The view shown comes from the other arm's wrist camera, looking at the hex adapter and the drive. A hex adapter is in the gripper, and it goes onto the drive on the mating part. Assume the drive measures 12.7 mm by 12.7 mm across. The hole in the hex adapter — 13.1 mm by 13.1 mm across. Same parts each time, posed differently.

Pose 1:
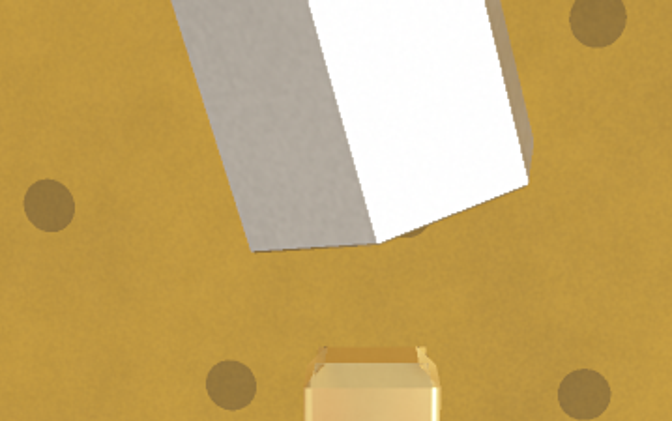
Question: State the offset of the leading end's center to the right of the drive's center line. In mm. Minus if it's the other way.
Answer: 2

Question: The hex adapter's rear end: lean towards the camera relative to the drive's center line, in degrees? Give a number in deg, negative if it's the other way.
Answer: 9

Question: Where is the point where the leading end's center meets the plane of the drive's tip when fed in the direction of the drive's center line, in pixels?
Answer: [395, 353]

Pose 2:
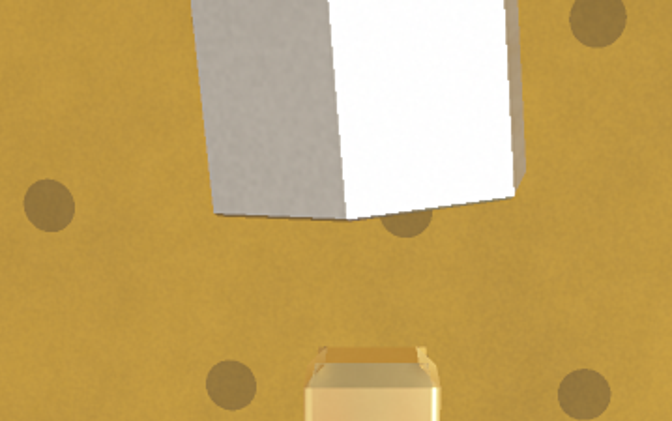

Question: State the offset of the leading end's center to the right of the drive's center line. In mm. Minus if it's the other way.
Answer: 0

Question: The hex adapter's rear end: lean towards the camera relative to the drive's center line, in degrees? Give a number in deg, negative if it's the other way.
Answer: 3

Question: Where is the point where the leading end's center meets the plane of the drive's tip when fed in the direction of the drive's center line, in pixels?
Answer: [374, 368]
